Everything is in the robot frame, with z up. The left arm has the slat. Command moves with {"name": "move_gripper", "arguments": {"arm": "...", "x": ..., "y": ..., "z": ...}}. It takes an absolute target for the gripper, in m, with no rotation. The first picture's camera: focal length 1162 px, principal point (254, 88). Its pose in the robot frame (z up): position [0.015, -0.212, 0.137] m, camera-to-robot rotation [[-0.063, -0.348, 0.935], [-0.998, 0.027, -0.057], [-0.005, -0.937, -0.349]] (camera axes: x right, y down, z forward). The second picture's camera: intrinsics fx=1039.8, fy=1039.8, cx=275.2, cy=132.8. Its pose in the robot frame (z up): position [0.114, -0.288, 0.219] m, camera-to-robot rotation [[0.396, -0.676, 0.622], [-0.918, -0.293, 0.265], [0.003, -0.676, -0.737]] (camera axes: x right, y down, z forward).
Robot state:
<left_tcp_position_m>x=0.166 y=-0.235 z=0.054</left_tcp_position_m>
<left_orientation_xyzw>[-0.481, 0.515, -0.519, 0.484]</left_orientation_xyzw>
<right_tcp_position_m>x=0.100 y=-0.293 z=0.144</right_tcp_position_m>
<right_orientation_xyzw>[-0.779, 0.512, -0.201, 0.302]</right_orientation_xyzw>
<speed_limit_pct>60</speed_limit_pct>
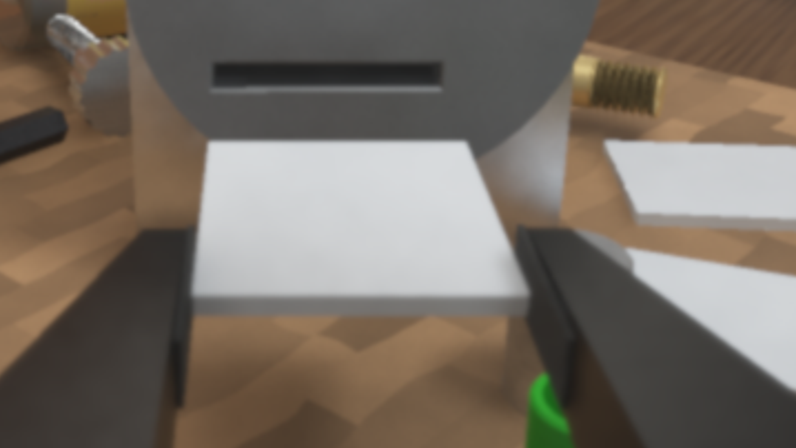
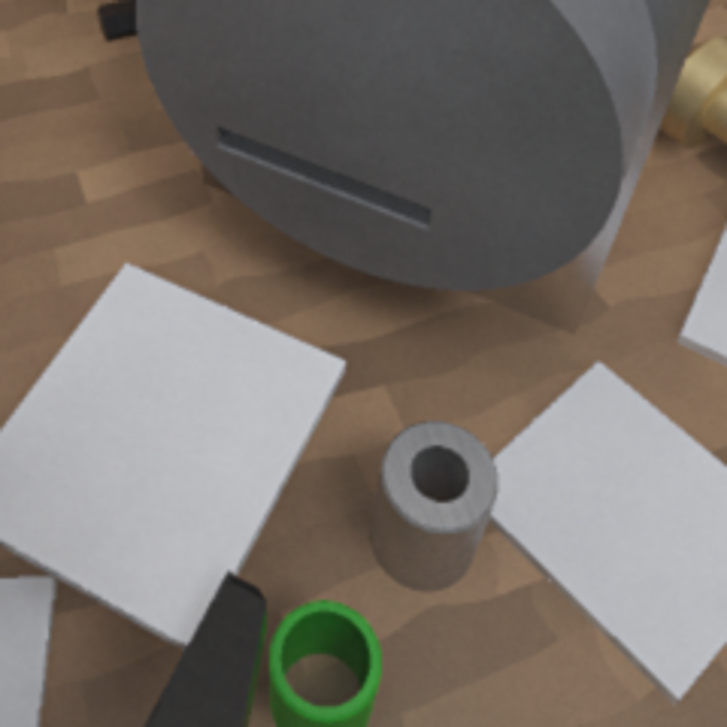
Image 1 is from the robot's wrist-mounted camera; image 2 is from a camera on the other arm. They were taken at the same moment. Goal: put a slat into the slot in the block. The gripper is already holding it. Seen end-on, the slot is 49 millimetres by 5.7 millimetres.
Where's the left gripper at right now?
x=0.166 y=-0.235 z=0.054
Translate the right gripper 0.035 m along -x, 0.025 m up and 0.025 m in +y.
{"name": "move_gripper", "arguments": {"arm": "right", "x": 0.065, "y": -0.268, "z": 0.169}}
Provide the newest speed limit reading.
60%
